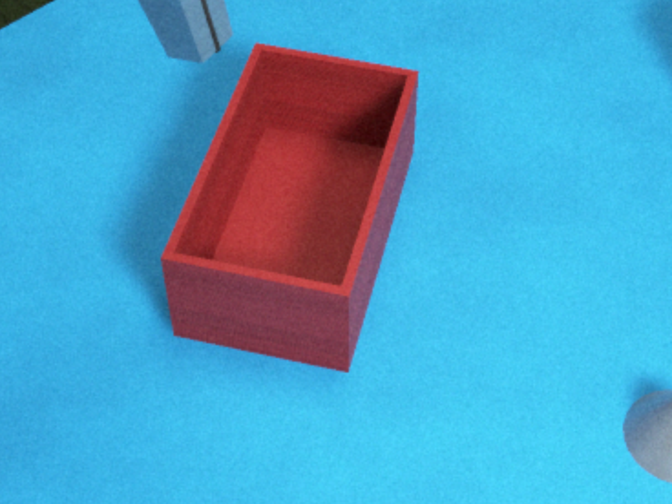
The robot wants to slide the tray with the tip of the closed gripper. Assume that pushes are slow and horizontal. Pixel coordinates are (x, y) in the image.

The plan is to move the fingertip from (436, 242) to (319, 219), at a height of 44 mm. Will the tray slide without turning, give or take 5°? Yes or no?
No
